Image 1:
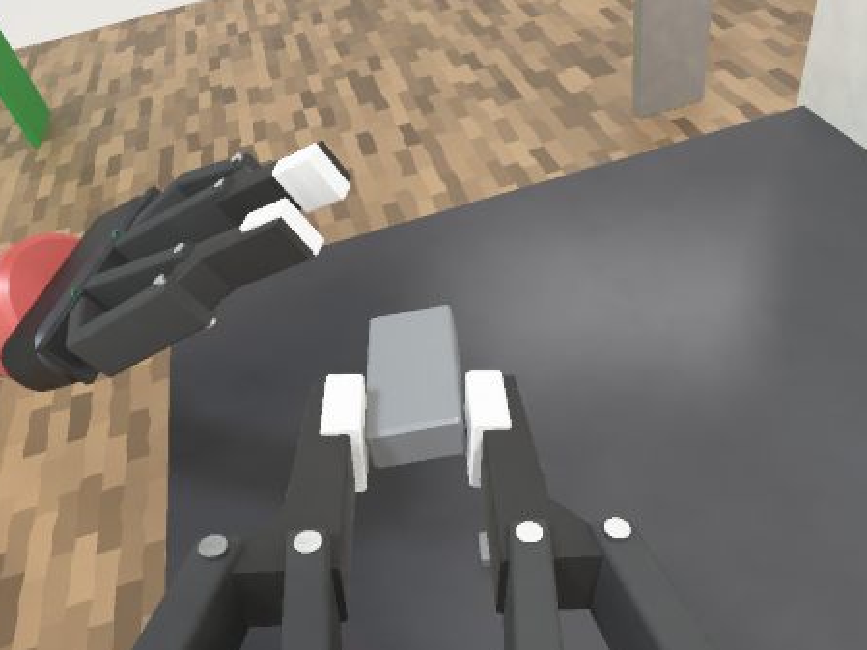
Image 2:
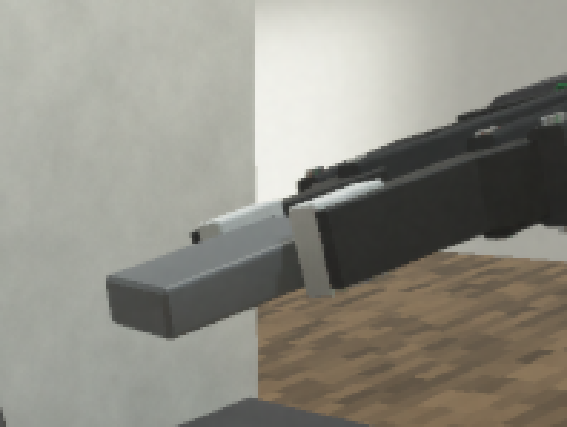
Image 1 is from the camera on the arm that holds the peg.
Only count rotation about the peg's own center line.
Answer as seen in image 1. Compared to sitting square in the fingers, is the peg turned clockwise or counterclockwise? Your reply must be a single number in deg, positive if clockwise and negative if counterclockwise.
-11
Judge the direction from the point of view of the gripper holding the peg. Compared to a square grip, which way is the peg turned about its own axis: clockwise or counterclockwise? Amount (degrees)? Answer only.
11° counterclockwise
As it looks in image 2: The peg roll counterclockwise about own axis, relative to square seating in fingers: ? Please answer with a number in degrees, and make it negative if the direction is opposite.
-11
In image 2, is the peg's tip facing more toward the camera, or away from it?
Toward
